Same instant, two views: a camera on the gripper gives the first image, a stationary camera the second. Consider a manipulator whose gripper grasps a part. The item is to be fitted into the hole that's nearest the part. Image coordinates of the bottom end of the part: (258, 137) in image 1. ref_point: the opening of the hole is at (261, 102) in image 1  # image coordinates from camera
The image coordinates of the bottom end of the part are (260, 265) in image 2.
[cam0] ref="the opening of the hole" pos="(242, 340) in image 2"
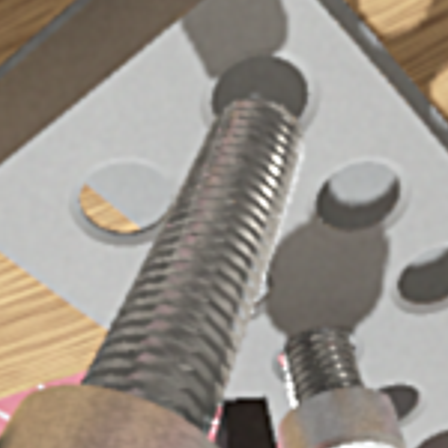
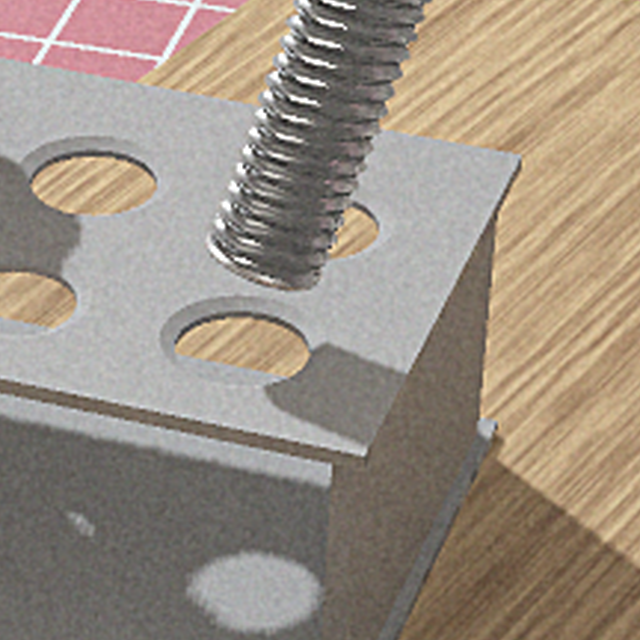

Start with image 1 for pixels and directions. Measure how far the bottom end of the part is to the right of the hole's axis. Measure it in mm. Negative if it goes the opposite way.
-2.1
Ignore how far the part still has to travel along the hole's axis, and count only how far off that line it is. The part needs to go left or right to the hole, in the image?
Right
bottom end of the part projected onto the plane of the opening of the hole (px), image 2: (257, 336)
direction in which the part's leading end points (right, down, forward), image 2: [-0.32, 0.86, 0.40]
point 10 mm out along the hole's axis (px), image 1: (271, 134)
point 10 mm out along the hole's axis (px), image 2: (245, 274)
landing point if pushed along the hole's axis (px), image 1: (248, 102)
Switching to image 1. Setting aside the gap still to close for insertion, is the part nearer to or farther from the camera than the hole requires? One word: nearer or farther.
nearer
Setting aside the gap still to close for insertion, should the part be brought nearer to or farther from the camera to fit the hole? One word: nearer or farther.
farther
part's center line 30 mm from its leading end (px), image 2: (344, 49)
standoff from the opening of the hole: 10.8 mm
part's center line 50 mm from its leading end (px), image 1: (163, 366)
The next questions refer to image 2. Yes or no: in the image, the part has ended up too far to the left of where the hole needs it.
No
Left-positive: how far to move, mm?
1.9 mm
